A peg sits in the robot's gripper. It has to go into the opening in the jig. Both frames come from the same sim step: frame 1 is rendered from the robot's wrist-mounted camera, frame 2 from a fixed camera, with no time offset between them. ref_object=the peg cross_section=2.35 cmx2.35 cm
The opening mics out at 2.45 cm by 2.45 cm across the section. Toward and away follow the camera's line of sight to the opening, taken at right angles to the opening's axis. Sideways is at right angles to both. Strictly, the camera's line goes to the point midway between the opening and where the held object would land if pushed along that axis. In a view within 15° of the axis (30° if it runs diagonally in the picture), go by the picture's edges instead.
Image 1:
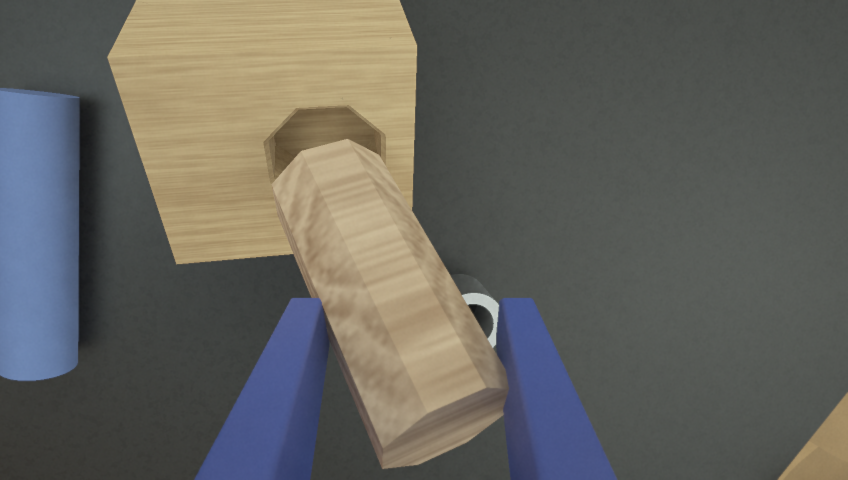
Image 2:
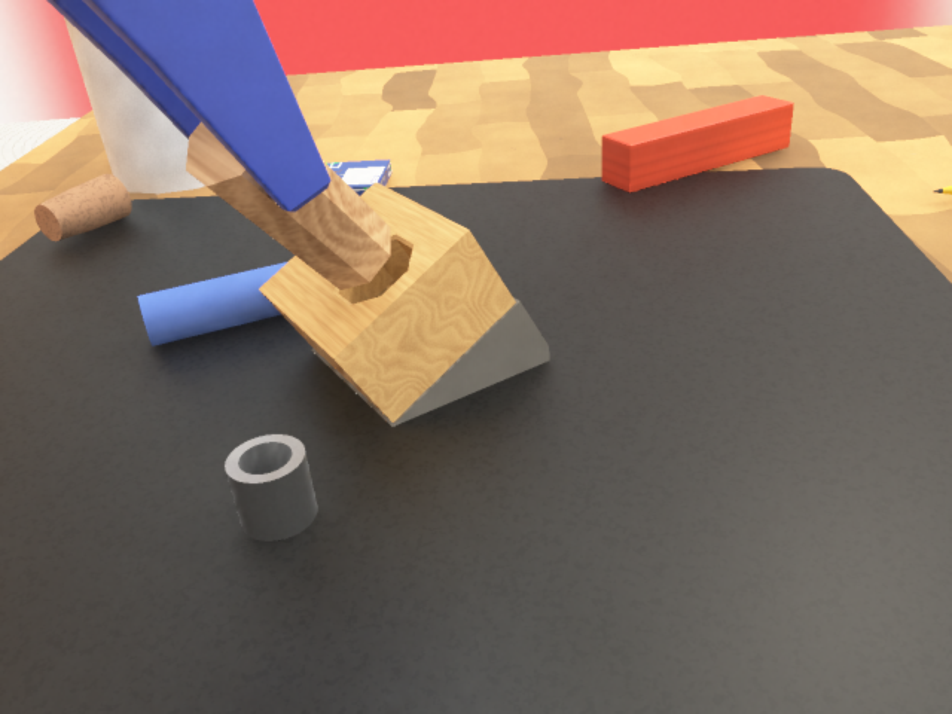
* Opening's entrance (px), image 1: (327, 159)
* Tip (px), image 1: (328, 185)
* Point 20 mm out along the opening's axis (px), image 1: (332, 215)
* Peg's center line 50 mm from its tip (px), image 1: (428, 386)
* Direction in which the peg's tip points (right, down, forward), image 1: [-0.43, -0.73, 0.54]
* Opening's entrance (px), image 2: (373, 268)
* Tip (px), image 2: (355, 251)
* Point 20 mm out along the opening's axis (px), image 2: (336, 221)
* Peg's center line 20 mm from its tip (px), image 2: (317, 218)
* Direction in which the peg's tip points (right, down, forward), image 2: [0.40, 0.35, 0.85]
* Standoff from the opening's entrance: 8.6 mm
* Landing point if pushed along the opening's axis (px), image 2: (370, 270)
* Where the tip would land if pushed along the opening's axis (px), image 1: (326, 162)
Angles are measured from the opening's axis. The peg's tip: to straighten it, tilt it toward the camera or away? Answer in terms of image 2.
Toward, by 18°.
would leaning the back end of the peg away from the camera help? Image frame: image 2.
yes
